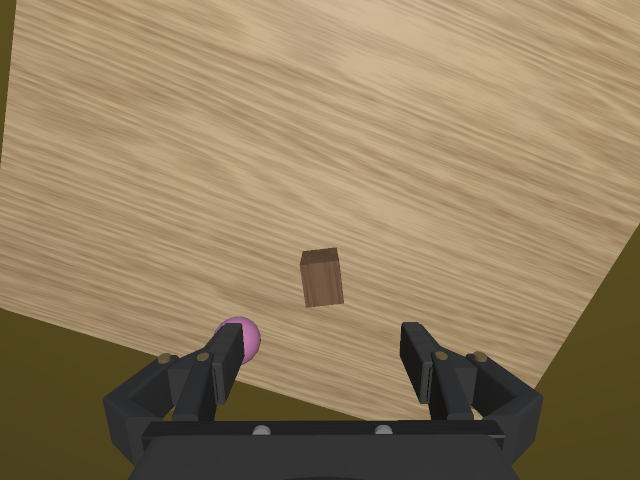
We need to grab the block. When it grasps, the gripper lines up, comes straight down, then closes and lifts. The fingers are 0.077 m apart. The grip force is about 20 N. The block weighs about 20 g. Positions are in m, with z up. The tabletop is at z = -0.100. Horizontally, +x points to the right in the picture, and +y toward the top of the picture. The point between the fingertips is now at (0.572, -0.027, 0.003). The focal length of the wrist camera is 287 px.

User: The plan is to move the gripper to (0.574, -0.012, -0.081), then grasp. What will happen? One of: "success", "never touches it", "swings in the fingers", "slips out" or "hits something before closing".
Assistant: success

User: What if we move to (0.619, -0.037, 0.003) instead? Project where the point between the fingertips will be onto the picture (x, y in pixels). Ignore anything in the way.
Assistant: (415, 356)

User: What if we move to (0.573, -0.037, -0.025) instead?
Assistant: (322, 326)

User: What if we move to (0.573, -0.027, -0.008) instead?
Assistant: (323, 327)

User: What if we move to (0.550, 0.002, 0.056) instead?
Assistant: (246, 356)
